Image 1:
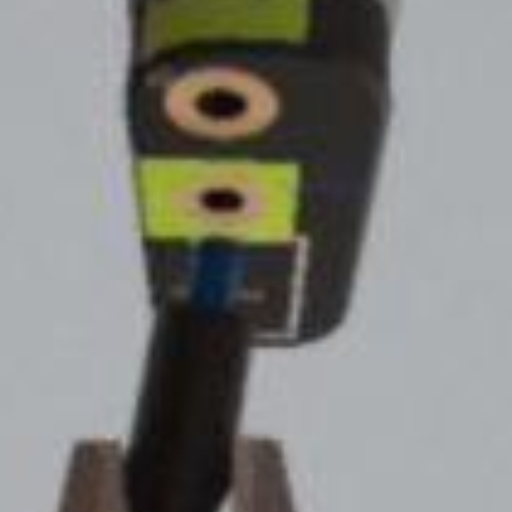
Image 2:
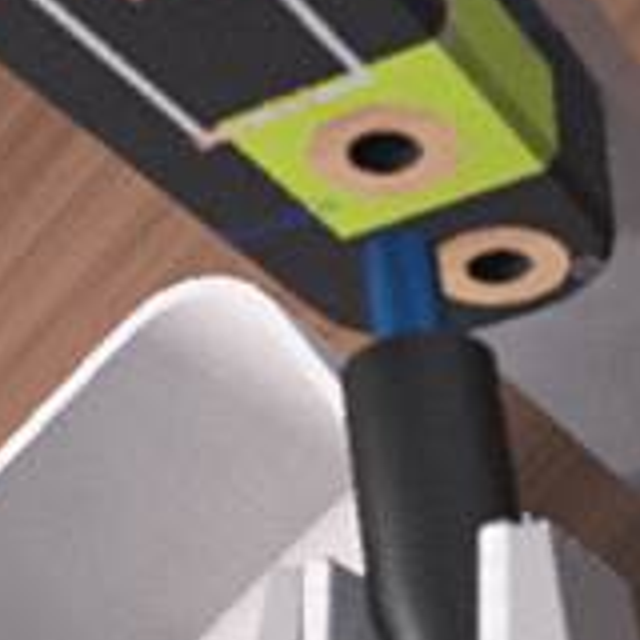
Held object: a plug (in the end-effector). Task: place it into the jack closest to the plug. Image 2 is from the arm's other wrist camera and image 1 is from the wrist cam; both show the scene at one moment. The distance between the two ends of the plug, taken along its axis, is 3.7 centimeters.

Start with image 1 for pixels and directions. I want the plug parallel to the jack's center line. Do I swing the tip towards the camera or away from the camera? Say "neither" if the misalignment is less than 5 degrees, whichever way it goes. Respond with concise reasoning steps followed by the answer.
If it were straight, the plug would be seen about 59° from end-on
It's seen about 60° from end-on
Its tail end leans 60 - 59 = 1° away from the camera, so its tip points towards the camera
So: neither
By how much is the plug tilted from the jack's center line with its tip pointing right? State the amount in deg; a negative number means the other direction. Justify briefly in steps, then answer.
Tip at (218, 242)
30 mm back along its center line: (176, 485)
If it were straight, that would be at (202, 487)
The difference has a component of 26.5 px left
At about 9.53 px/mm, that's 26.5 / 9.53 = 2.8 mm
Its tail end leans asin(2.8 / 30) = 5° that way, so its tip points right
So: 5
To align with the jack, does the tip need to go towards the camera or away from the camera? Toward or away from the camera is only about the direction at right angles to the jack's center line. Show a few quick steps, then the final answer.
Image 1: tip at (218, 242), jack at (221, 200)
Image 2: tip at (400, 245), jack at (384, 152)
Let g be the gap along the axis, d the offset away from image 1's camera, and s the offset to the right in image 1
s ≈ 0.0 mm
In image 1 it looks 4.9 mm out along the axis: 0.84 g + 0.54 d = 4.9
In image 2 it looks 6.7 mm out along the axis: 0.82 g - 0.51 d + 0.26 s = 6.7
Solving: g = 7.0 mm, d = -1.8 mm
So: Away
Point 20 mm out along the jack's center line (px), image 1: (211, 349)
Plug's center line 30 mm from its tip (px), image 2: (454, 613)
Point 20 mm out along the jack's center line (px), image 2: (395, 391)
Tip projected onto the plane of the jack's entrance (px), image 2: (396, 164)
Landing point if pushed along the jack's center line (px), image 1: (221, 192)
